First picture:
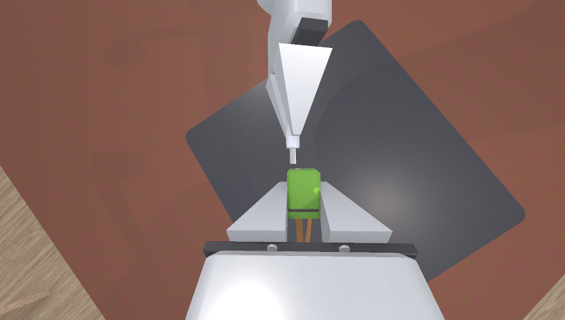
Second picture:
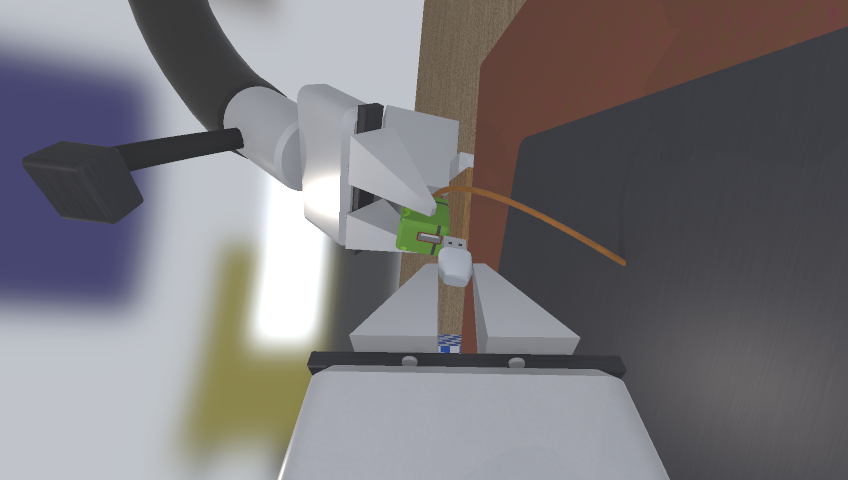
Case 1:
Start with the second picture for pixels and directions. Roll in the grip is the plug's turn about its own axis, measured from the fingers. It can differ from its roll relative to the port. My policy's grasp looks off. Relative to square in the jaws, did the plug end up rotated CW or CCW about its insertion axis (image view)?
CW

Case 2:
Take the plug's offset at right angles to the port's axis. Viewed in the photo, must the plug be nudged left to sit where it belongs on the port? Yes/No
Yes

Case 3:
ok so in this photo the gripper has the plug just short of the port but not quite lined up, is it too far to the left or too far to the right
too far to the right
